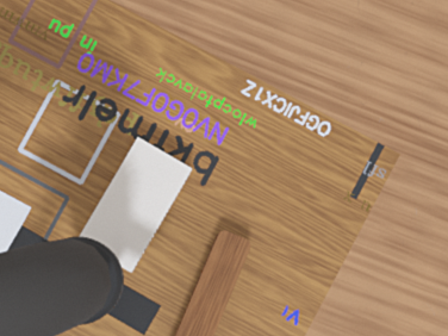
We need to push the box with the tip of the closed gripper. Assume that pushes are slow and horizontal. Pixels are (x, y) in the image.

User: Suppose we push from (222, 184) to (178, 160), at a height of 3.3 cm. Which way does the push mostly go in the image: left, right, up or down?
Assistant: left

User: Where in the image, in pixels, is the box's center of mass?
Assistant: (135, 206)

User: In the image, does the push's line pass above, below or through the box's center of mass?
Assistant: Above it

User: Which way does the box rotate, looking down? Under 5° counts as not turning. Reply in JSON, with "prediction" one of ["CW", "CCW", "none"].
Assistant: {"prediction": "CCW"}
